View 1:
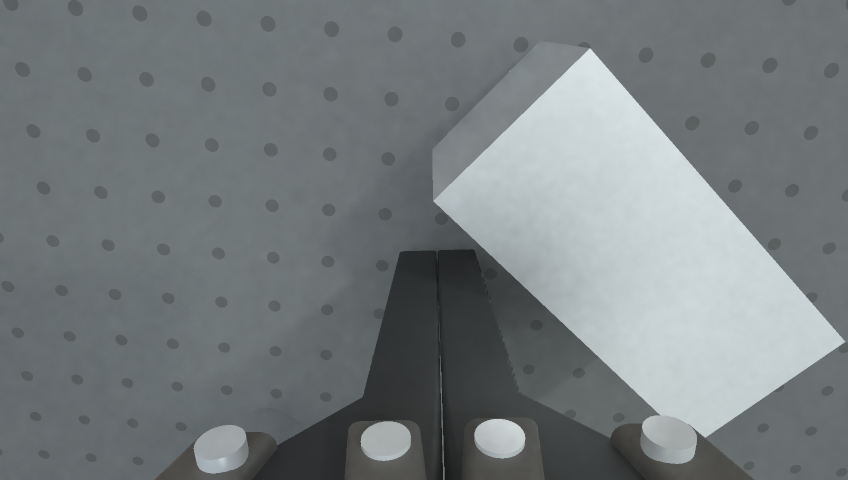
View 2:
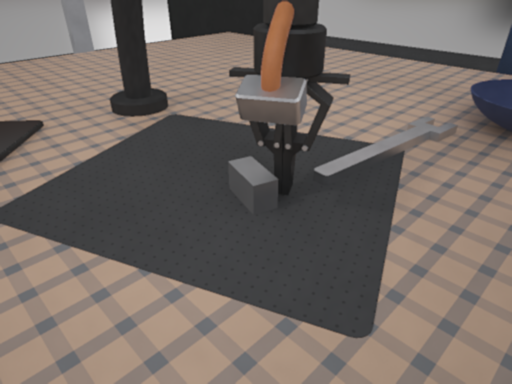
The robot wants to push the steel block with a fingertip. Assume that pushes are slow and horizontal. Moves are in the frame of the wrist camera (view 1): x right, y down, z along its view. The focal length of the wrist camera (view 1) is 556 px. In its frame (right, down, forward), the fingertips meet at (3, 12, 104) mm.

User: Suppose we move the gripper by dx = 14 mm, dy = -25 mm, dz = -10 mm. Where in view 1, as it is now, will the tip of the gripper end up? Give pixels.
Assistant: (523, 165)

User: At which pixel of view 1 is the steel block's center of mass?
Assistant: (612, 233)

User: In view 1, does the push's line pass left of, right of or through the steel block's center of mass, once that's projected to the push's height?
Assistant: Left of it

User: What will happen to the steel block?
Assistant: It slides, and turns clockwise by about 35° (seen from above).
